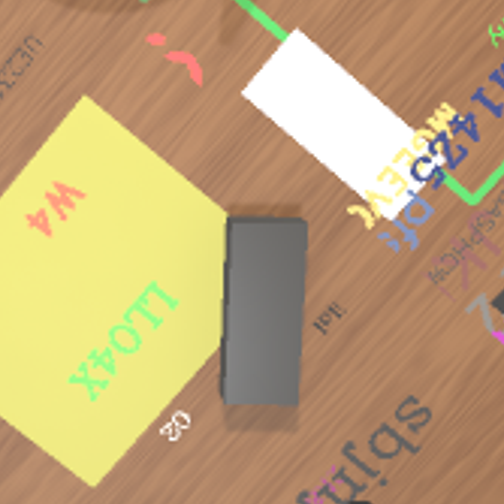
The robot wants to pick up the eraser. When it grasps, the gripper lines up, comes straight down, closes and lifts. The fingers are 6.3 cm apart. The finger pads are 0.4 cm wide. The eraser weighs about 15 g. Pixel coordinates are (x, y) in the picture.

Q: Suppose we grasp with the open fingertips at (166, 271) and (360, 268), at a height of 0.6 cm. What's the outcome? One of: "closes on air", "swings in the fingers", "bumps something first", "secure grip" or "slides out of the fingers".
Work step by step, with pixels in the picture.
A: Way in: clear.
The fingers overlap it by 0.8 cm from their tips.
Width at the pads: 2.3 cm
Once gripped, the pads press on it head-on.
Weight: about 15 g
Center of mass: (262, 310), 1.4 cm horizontally from the middle of where it's gripped
The pads can hold that.
Answer: secure grip
